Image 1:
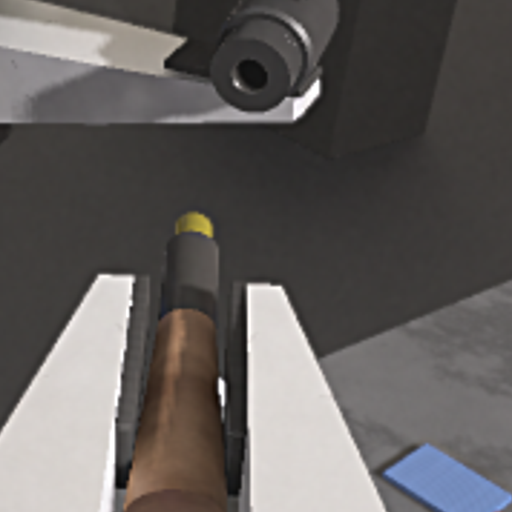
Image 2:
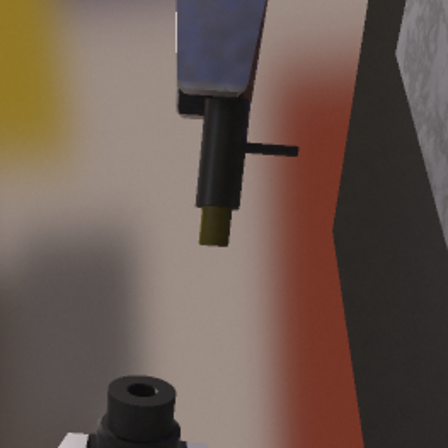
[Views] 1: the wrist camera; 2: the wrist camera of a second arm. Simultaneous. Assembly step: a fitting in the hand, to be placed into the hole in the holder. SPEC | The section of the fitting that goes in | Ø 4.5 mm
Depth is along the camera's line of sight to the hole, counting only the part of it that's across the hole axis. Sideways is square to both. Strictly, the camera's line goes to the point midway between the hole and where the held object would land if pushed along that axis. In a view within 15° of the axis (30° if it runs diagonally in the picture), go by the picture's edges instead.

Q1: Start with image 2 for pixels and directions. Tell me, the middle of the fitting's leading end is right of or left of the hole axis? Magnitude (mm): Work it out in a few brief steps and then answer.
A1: Leading end at [213, 245], hole at [142, 390]
Gap along the axis ≈ 25.0 mm
Pushed straight in, it lands at [195, 393]
Its miss has a component of 53.1 px right
Scale that way ≈ 6.0 px/mm
Offset = 53.1 / 6.0 = 8.8 mm
Answer: right, 8.8 mm
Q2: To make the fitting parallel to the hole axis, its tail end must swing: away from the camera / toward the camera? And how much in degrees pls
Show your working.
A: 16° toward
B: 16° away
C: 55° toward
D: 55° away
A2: If it were straight, the fitting would be seen about 76° from end-on
It's seen about 92° from end-on
Its tail end leans 92 - 76 = 16° away from the camera, so its leading end points toward the camera
Answer: A
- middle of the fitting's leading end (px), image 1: [193, 226]
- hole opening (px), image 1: [249, 76]
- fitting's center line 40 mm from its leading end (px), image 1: [178, 463]
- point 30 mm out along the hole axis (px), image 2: [157, 207]
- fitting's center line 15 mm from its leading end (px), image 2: [224, 141]
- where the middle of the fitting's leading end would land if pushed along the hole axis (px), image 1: [248, 132]
